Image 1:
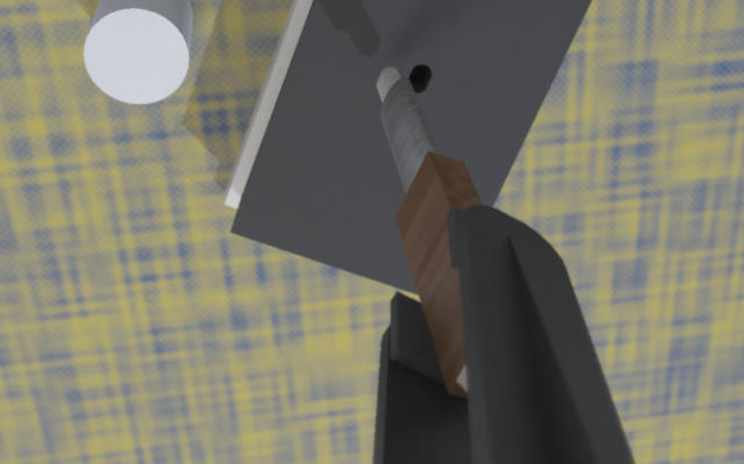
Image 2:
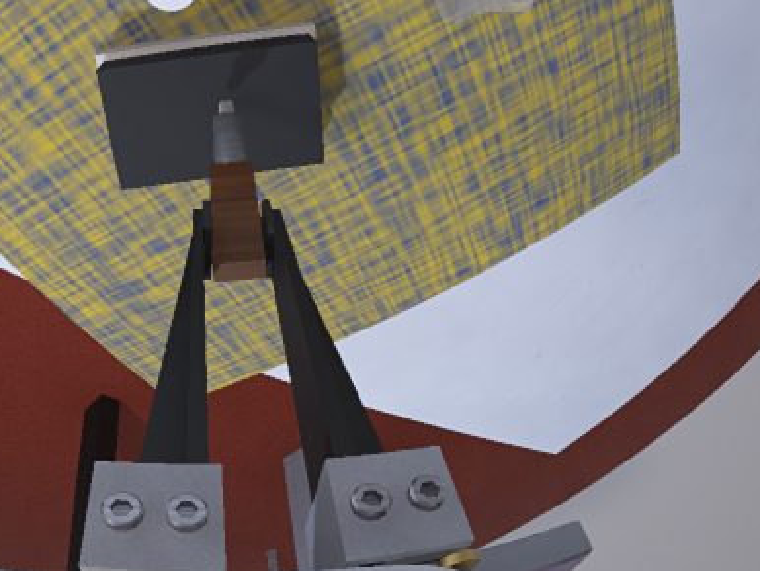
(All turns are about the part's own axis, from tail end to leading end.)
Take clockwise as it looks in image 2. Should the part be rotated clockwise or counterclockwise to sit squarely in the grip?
Clockwise
